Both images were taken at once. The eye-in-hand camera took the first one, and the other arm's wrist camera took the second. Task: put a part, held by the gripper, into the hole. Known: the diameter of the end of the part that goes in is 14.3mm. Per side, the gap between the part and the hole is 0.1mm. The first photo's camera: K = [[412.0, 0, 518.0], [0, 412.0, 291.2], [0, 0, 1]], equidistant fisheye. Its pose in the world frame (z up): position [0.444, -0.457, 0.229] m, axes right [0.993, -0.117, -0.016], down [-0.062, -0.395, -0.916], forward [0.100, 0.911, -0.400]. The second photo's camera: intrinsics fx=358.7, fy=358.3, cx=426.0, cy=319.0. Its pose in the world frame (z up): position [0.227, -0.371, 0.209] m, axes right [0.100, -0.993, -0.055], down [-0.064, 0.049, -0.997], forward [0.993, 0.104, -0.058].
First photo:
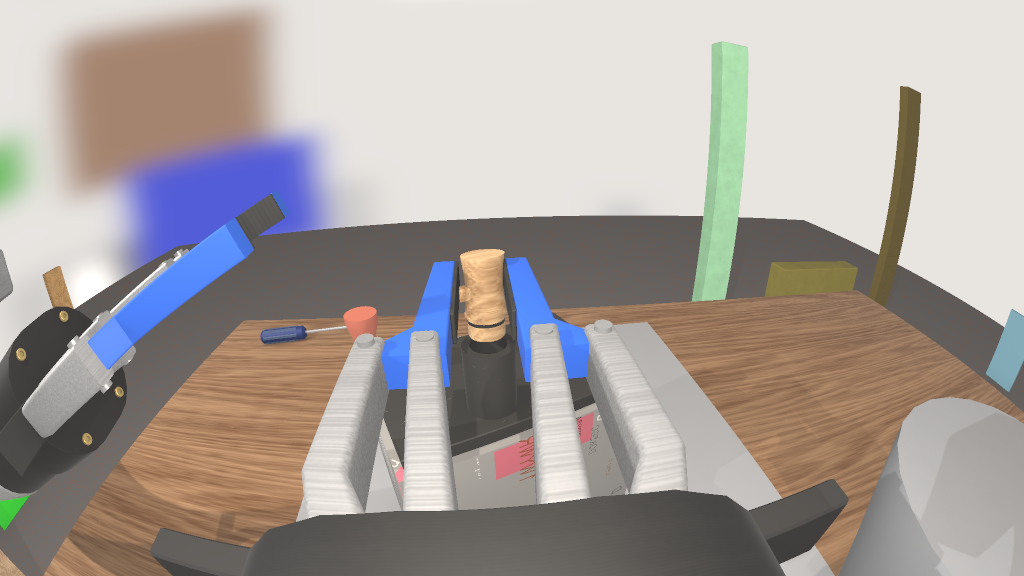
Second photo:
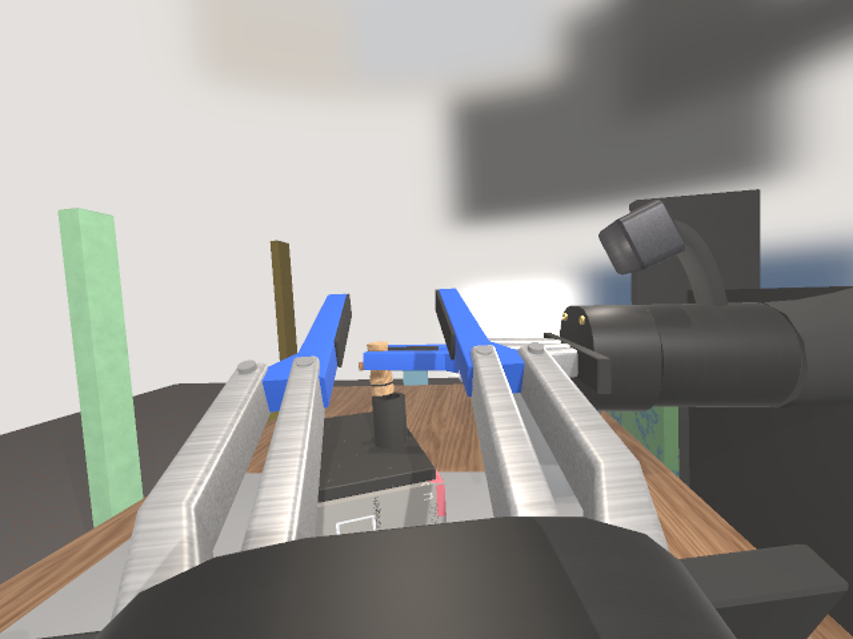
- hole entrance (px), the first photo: [488, 343]
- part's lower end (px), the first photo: [487, 334]
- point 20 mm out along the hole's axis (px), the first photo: [485, 296]
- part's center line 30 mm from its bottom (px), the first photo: [482, 259]
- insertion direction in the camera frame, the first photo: [0.02, 0.92, 0.40]
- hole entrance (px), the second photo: [388, 396]
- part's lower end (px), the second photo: [383, 392]
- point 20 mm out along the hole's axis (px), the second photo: [386, 365]
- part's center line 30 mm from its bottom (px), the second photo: [377, 346]
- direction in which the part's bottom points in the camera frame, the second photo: [0.11, 0.99, 0.06]
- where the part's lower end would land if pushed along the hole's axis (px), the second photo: [383, 396]
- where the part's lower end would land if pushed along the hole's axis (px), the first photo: [487, 339]

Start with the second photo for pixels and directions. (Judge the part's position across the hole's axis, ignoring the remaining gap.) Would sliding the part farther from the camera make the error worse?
Yes

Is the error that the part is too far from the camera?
Yes

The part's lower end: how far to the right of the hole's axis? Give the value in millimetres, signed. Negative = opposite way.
-3.2

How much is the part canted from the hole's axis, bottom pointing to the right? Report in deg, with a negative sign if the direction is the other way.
3

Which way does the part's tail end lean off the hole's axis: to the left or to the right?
left
